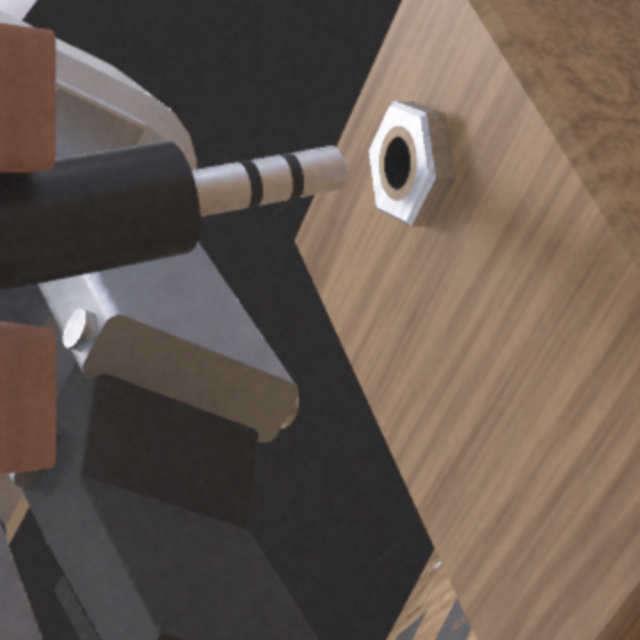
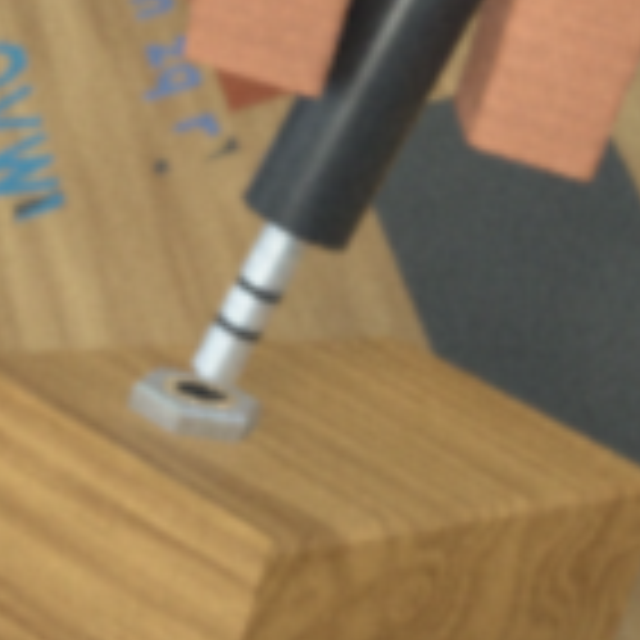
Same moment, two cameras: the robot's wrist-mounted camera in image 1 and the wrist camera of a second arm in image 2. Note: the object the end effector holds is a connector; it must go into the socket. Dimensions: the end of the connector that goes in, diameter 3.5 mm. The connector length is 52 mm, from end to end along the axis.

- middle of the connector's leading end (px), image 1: (341, 166)
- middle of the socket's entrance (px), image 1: (397, 163)
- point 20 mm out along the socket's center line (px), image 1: (154, 155)
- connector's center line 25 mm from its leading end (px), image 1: (33, 223)
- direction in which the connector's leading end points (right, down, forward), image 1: [0.85, -0.19, 0.49]
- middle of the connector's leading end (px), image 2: (211, 376)
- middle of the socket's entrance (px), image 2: (200, 392)
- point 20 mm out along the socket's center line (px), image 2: (270, 156)
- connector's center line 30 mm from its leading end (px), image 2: (393, 40)
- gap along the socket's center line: 0.0028 m
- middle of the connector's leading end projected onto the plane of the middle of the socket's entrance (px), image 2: (201, 409)
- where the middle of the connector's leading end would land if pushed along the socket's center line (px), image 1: (372, 167)
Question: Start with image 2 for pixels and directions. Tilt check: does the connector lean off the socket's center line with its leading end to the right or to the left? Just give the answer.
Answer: left
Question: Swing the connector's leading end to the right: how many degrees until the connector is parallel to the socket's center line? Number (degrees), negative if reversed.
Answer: 11
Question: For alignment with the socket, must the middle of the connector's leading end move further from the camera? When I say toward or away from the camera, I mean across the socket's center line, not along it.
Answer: yes
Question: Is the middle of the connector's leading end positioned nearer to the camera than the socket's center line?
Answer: yes
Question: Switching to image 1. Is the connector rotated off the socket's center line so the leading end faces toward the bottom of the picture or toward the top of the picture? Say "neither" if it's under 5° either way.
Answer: up
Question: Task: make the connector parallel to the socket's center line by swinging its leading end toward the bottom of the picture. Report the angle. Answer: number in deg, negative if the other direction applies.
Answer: 11
